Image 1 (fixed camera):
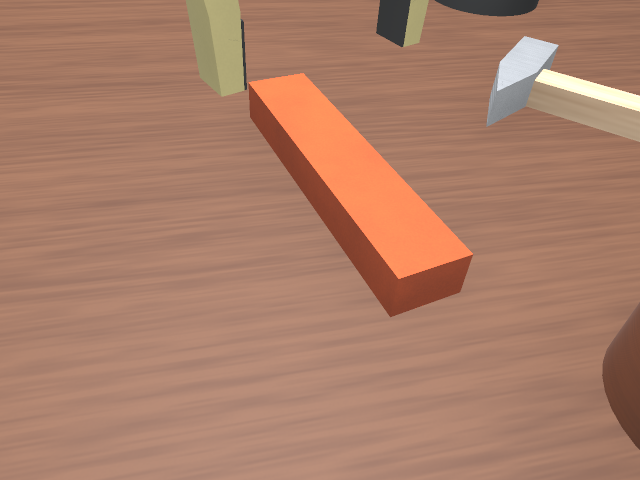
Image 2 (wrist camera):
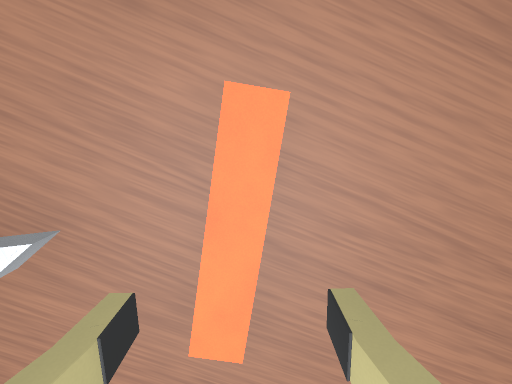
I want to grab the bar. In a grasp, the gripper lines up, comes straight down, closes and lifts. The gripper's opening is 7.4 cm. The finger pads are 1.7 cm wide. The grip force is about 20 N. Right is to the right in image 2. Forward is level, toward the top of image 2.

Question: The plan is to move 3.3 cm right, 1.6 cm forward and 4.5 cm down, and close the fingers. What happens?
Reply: A finger hits the bar on the way in.
